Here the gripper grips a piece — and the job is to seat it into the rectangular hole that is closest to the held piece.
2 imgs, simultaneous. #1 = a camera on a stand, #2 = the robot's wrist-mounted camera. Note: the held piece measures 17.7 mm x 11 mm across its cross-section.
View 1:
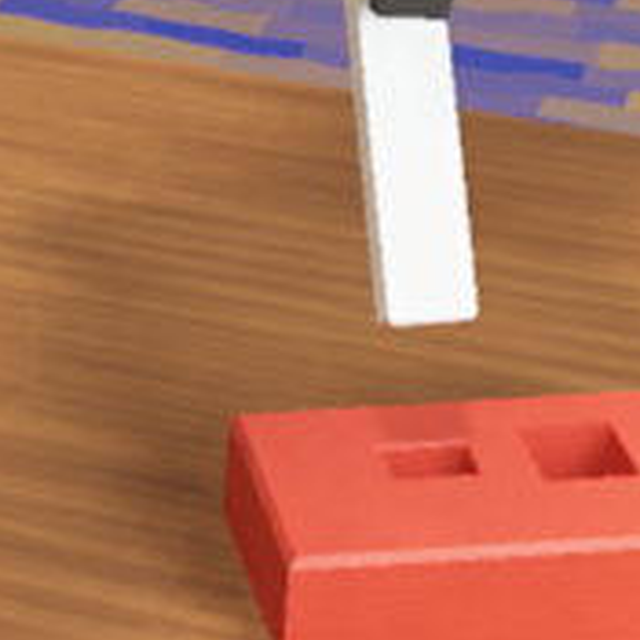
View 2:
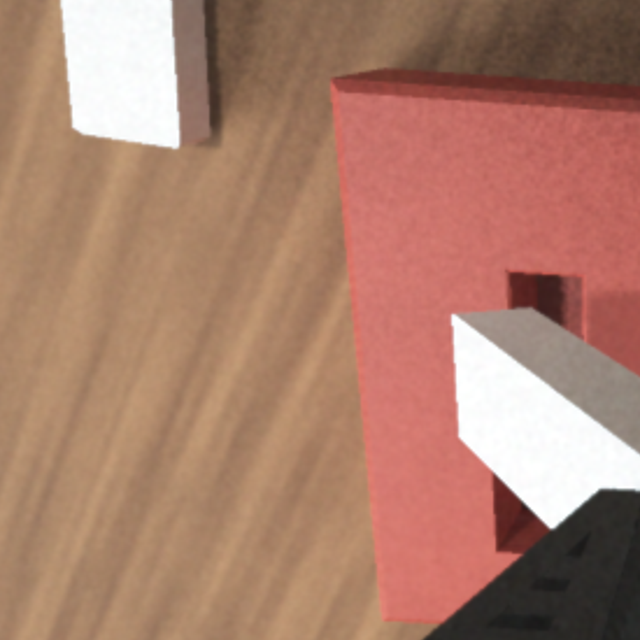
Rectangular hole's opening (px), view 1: (429, 460)
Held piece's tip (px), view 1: (426, 322)
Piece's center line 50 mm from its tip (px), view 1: (401, 82)
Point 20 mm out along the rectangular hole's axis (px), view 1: (437, 379)
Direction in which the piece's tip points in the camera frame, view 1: [0.08, 0.99, -0.12]
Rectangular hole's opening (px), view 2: (547, 330)
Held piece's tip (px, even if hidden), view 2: (493, 370)
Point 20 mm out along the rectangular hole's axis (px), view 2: (517, 365)
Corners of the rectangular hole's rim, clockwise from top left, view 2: (508, 272), (581, 277), (583, 385), (513, 380)
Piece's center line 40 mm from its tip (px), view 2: (608, 463)
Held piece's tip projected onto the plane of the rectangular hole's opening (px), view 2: (547, 309)
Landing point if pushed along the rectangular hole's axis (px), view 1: (413, 460)
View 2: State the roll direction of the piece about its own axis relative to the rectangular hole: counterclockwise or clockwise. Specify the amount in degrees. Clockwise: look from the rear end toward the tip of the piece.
0°
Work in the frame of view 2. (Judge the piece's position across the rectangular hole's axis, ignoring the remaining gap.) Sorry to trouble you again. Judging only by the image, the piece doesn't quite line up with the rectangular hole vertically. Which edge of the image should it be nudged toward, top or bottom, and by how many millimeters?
Bottom, 3.5 mm
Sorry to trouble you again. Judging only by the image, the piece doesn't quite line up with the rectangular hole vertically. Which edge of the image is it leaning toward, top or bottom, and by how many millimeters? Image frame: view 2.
Top, 3.5 mm
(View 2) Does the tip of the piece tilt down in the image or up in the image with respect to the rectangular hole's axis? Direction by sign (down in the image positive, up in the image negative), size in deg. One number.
-1
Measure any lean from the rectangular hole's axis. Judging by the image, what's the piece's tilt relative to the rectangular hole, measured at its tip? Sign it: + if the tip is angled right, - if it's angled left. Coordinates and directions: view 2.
-33°
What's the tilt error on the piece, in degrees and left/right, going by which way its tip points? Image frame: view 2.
33° left
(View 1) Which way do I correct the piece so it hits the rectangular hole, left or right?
right
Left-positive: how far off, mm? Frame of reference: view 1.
3.4 mm
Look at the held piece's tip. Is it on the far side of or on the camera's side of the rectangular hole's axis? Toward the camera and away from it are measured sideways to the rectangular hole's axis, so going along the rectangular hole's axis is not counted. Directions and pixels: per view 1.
Camera's side
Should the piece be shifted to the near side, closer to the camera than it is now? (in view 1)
No
